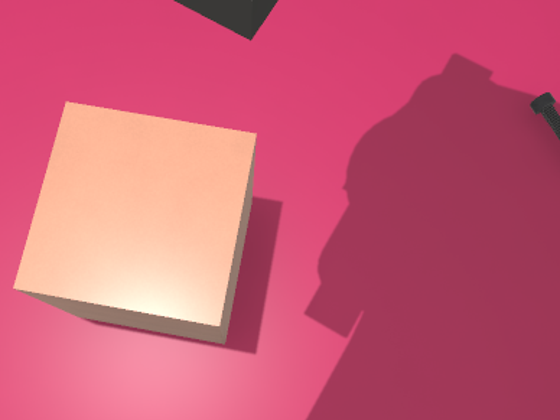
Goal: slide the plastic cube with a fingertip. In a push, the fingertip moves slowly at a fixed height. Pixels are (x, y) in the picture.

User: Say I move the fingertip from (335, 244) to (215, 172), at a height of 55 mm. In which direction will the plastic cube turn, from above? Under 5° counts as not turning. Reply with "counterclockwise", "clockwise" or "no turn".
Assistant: counterclockwise
